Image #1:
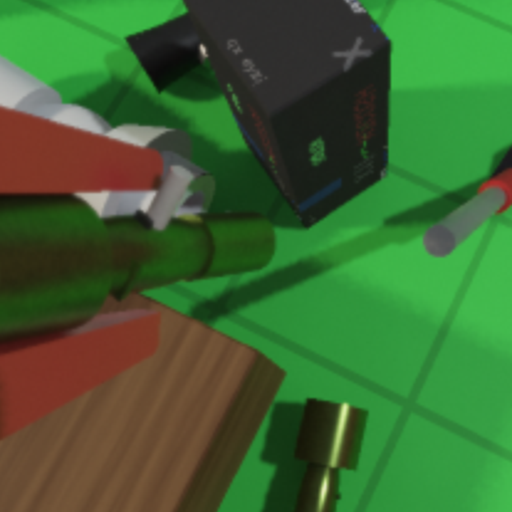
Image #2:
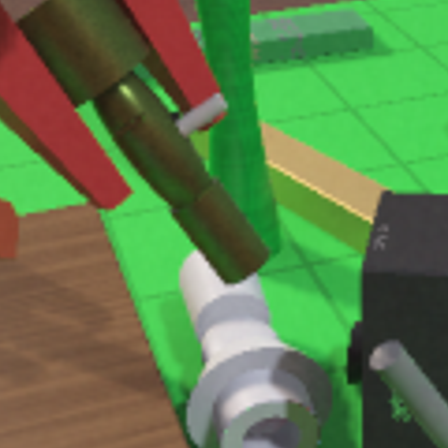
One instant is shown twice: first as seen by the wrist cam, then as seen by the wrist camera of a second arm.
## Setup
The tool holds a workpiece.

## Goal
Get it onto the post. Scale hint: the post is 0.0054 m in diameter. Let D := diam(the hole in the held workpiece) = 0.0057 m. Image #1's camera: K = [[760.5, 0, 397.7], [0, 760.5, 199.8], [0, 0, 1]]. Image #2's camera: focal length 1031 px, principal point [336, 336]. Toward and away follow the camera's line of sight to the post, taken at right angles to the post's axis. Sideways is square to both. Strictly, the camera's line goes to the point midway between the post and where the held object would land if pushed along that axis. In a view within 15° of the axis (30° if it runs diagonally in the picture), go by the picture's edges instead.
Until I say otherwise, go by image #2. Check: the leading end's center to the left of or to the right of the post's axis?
Left
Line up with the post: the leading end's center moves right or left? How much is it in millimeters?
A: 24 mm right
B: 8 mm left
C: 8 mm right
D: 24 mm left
C
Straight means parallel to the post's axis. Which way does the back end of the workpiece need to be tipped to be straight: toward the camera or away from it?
The back end needs to be tipped toward the camera.
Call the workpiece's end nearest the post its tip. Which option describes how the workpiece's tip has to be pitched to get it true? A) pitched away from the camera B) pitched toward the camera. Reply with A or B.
A
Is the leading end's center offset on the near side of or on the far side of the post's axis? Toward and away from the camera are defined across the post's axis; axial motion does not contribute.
Far side
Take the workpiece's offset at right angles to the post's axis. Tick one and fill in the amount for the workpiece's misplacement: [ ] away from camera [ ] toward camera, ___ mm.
Away from camera, 26 mm
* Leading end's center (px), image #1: [251, 241]
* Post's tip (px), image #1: [438, 241]
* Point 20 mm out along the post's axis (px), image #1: [405, 267]
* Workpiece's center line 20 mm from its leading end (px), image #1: [162, 250]
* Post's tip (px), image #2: [385, 354]
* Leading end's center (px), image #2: [247, 268]
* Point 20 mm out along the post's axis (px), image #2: [313, 264]
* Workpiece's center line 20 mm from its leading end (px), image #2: [174, 170]
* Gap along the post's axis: 12 mm
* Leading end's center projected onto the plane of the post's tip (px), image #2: [289, 316]
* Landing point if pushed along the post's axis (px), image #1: [284, 228]
